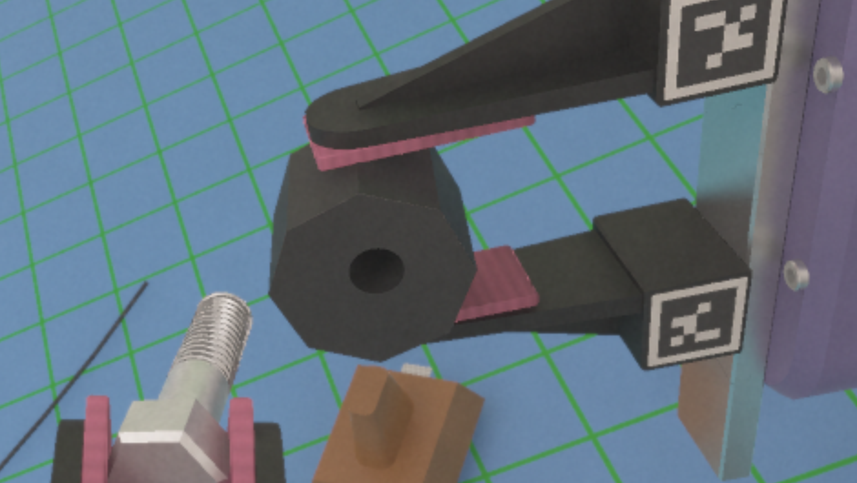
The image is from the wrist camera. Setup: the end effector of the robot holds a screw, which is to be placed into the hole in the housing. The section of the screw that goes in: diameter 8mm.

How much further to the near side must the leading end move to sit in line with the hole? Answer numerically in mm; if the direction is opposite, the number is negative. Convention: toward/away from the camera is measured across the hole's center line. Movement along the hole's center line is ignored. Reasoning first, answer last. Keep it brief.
Leading end at [224, 316], hole at [376, 271]
Gap along the axis ≈ 22.3 mm
Pushed straight in, it lands at [234, 229]
Its miss has a component of 41.5 px to the near side
Scale that way ≈ 5.56 px/mm
Offset = 41.5 / 5.56 = 7.5 mm
Final answer: -7.5
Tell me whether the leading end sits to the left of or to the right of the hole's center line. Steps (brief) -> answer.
Leading end at [224, 316], hole at [376, 271]
Gap along the axis ≈ 22.3 mm
Pushed straight in, it lands at [234, 229]
Its miss has a component of 142.4 px left
Scale that way ≈ 6.63 px/mm
Offset = 142.4 / 6.63 = 21.5 mm
Final answer: left
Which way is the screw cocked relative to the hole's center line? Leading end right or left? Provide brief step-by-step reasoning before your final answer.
Leading end at [224, 316]
30 mm back along its center line: [173, 449]
If it were straight, that would be at [206, 473]
The difference has a component of 31.3 px left
At about 8.87 px/mm, that's 31.3 / 8.87 = 3.5 mm
Its back end leans asin(3.5 / 30) = 7° that way, so its leading end points right
Final answer: right
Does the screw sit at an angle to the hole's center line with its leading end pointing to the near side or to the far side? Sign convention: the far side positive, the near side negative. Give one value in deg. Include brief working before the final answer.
Leading end at [224, 316]
30 mm back along its center line: [173, 449]
If it were straight, that would be at [206, 473]
The difference has a component of 21.0 px to the near side
At about 6.46 px/mm, that's 21.0 / 6.46 = 3.3 mm
Its back end leans asin(3.3 / 30) = 6° that way, so its leading end points to the far side
Final answer: 6
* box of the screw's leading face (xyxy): [197, 291, 252, 340]
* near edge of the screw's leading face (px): [224, 291]
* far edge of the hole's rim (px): [375, 293]
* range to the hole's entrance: 16.4 cm
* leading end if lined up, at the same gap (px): [383, 362]
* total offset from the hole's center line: 22.7 mm
